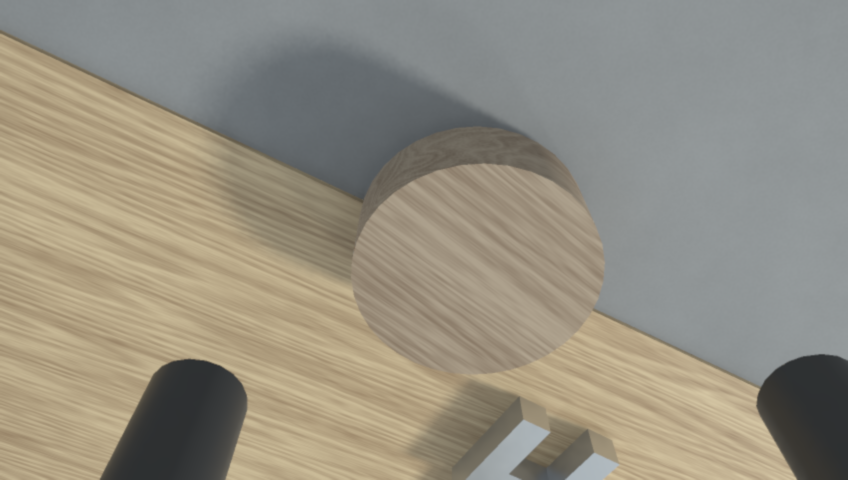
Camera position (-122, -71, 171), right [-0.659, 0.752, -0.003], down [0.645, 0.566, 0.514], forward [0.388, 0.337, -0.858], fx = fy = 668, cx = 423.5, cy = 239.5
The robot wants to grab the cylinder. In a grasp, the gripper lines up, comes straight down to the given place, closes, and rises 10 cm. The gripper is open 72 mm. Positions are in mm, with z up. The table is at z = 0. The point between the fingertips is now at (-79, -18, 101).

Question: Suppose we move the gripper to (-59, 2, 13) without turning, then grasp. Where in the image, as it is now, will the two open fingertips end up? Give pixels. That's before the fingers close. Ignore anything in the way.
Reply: (343, 242) and (603, 240)

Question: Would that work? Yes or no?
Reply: Yes

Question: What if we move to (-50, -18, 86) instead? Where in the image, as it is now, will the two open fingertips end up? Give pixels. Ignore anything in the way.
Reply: (178, 423) and (584, 420)
